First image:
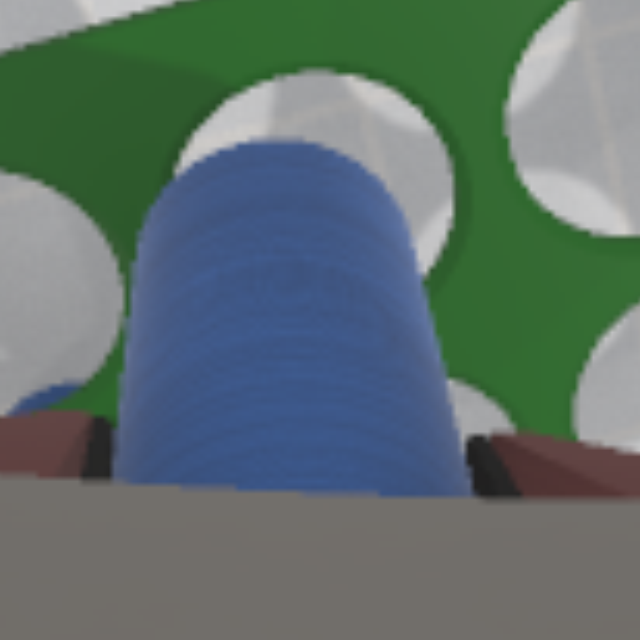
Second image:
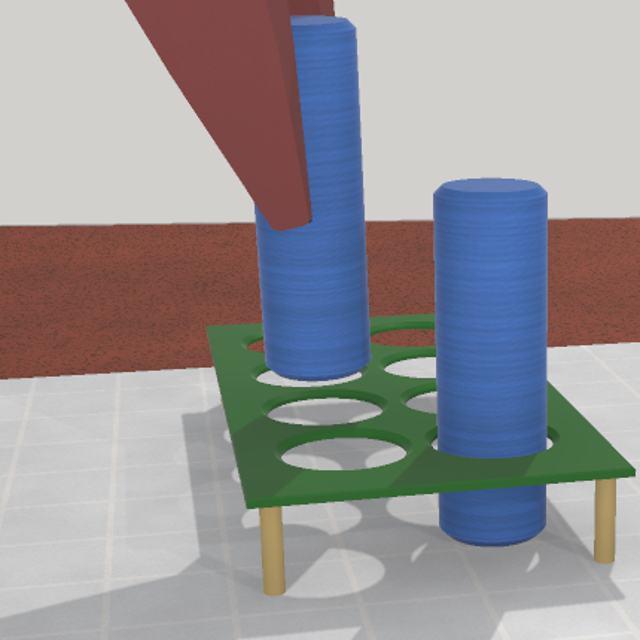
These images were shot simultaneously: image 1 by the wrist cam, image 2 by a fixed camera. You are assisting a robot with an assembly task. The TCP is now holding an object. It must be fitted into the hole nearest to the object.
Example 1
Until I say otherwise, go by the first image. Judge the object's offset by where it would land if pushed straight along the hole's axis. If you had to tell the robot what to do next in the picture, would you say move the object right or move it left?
I'd say move it right.

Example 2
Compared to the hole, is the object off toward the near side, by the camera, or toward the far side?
Toward the near side, 1.4 mm.

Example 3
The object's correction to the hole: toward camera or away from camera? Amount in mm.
Away from camera, 1.4 mm.

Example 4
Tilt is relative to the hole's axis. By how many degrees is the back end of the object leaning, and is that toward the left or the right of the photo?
2.9°, toward the left.

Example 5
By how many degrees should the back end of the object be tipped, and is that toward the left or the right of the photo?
2.9°, toward the right.

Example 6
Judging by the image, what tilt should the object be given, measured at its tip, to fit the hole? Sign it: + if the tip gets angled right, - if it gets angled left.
-2.9°
